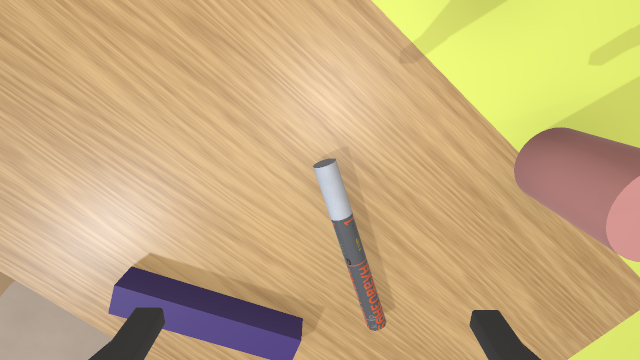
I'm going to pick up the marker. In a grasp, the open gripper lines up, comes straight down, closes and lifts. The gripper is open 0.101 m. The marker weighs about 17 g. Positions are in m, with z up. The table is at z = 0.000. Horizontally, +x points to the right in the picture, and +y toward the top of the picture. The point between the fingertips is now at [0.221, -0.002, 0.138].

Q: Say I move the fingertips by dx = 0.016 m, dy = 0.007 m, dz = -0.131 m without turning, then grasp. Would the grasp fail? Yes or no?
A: No

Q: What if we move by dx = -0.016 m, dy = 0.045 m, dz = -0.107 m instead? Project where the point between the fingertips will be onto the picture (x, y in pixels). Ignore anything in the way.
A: [291, 122]

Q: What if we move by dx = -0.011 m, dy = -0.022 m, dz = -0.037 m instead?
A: [294, 296]
